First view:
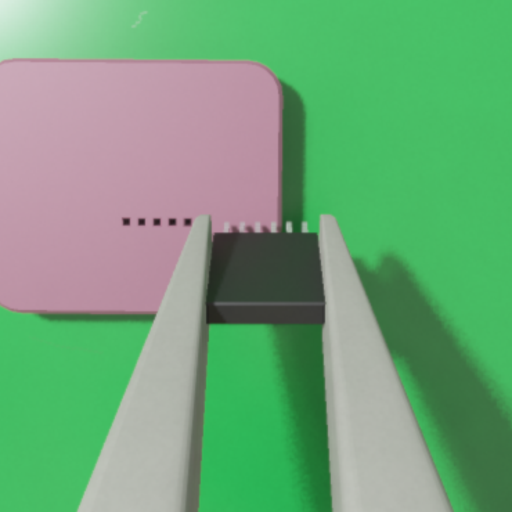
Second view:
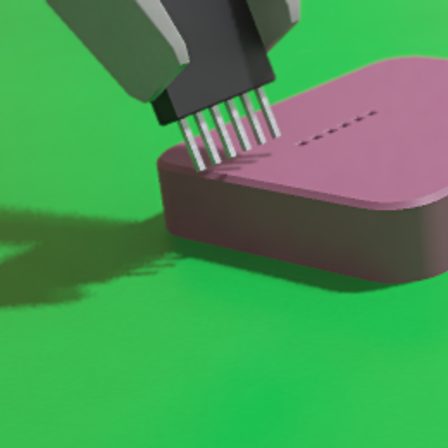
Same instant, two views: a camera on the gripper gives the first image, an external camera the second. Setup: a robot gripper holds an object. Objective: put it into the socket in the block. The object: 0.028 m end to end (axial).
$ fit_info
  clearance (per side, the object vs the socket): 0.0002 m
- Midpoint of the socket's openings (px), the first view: (164, 222)
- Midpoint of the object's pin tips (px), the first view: (265, 224)
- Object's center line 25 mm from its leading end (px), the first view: (265, 303)
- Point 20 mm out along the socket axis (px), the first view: (149, 234)
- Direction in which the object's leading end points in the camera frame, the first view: [0.00, -0.47, 0.88]
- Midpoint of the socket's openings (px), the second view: (337, 127)
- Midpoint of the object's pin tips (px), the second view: (239, 153)
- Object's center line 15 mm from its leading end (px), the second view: (190, 29)
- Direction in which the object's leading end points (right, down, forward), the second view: [0.37, 0.91, 0.17]
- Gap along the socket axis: 1.9 mm
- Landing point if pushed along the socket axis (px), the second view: (241, 169)
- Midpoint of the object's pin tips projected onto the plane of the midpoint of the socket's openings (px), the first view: (265, 223)

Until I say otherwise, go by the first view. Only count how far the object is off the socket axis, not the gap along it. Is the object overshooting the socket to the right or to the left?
right

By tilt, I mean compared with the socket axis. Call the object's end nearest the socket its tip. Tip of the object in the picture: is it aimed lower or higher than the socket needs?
higher

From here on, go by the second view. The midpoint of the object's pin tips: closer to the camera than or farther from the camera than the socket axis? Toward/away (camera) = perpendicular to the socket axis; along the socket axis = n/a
Closer

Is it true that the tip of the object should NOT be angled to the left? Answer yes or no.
no

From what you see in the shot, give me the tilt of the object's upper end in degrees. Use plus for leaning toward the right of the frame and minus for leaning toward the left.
-15°
